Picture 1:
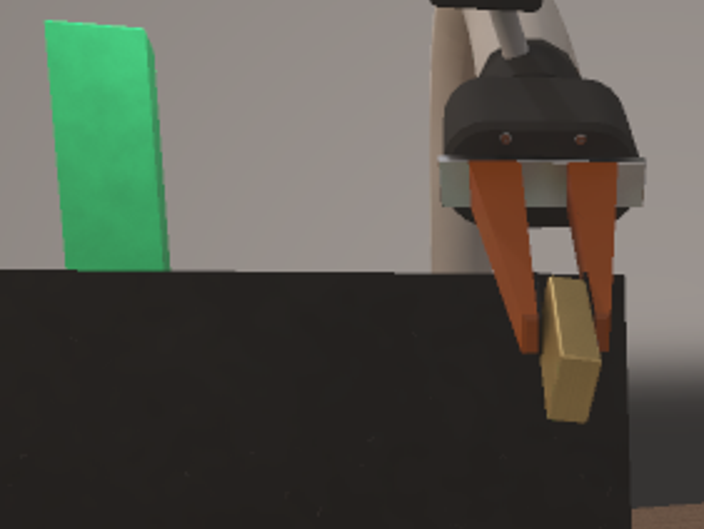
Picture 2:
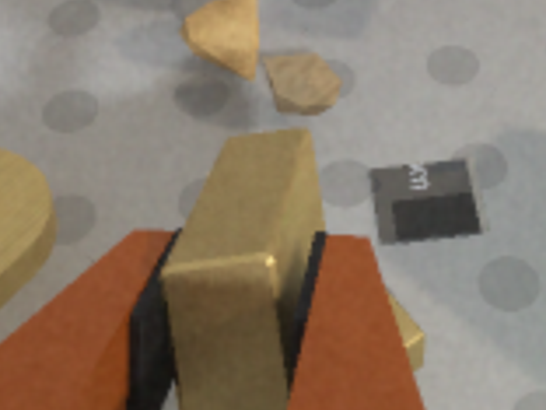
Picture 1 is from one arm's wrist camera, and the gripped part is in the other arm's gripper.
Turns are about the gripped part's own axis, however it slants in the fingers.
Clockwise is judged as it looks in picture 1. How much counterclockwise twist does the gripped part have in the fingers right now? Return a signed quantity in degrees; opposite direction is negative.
-9.6

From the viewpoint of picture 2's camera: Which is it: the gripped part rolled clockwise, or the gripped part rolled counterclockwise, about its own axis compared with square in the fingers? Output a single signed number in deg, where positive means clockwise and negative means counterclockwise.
-9.6

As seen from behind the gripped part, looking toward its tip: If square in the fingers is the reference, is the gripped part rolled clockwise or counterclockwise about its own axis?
counterclockwise
